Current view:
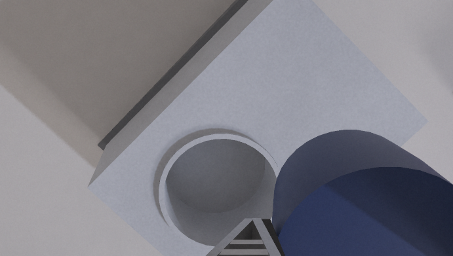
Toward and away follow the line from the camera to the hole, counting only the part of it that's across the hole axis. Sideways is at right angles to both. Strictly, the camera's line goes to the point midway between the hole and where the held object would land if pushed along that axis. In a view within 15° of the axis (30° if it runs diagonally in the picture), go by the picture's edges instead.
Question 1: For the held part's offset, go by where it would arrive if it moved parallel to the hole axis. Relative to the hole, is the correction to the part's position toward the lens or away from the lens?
Away from the lens

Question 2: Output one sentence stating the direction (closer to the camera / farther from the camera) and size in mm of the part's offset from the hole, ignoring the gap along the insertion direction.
The part is 5.8 mm closer to the camera.

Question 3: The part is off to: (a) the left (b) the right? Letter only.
b

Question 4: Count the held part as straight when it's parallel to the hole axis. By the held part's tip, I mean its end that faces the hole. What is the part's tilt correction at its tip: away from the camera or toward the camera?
The tip needs 3° away from the camera.

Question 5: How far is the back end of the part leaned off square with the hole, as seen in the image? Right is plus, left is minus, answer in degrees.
-6°

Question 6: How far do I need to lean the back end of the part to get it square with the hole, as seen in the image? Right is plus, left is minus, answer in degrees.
6°

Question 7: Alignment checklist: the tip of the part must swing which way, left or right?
left
